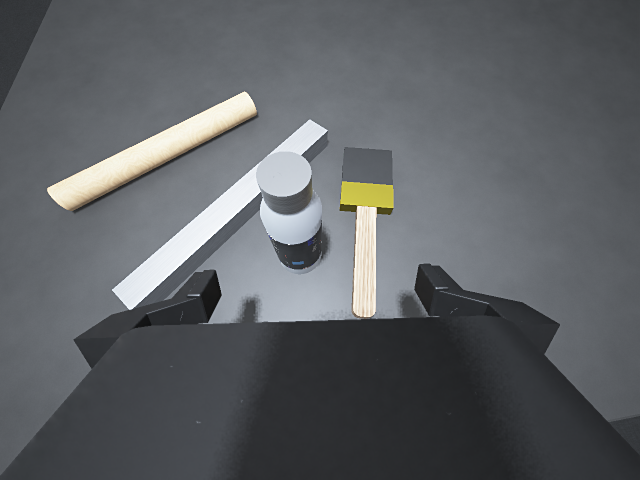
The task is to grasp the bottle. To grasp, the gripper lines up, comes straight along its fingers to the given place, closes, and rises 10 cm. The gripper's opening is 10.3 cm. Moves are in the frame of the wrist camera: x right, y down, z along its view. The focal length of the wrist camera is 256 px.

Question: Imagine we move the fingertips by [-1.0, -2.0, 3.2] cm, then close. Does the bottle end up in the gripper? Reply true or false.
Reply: false
